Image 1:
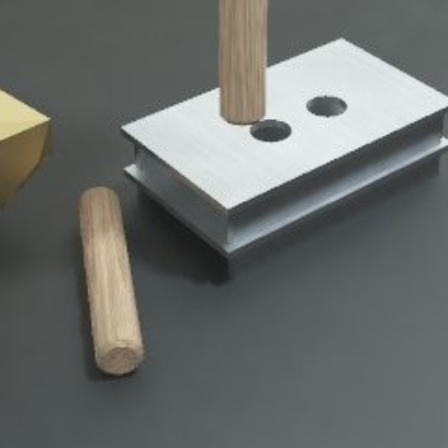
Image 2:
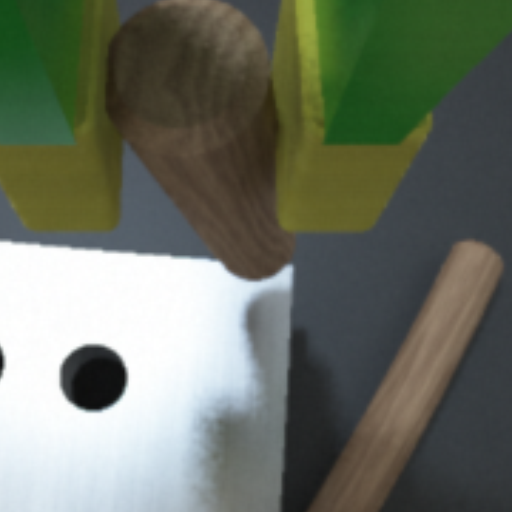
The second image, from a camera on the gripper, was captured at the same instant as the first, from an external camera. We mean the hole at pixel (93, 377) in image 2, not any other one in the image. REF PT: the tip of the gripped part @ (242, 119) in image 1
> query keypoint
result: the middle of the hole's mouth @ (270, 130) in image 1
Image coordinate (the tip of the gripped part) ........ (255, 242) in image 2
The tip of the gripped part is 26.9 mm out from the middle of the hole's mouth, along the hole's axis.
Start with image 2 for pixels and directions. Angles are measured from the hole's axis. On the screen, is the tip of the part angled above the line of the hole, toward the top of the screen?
Yes
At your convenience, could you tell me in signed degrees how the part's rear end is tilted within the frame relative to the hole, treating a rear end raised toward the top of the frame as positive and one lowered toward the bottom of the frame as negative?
-8°
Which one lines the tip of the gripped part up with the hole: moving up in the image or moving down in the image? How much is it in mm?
down, 19.8 mm
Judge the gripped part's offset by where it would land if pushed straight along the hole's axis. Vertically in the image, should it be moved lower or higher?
Lower
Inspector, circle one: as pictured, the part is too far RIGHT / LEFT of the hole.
Right
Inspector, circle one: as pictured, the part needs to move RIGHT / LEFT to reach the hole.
Left
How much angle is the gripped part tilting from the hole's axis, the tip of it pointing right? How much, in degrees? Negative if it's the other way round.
8
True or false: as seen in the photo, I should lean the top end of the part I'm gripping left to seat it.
False
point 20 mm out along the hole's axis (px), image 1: (270, 79)
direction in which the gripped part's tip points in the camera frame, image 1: [-0.01, 0.93, 0.37]
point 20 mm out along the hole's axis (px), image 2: (78, 361)
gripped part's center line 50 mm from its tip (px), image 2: (222, 165)
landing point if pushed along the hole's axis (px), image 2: (246, 282)
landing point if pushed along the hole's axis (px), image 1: (243, 192)
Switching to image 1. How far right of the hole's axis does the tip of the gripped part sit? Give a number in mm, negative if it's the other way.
-9.0
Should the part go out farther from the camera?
Yes
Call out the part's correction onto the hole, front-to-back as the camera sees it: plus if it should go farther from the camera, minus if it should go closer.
+35.3 mm
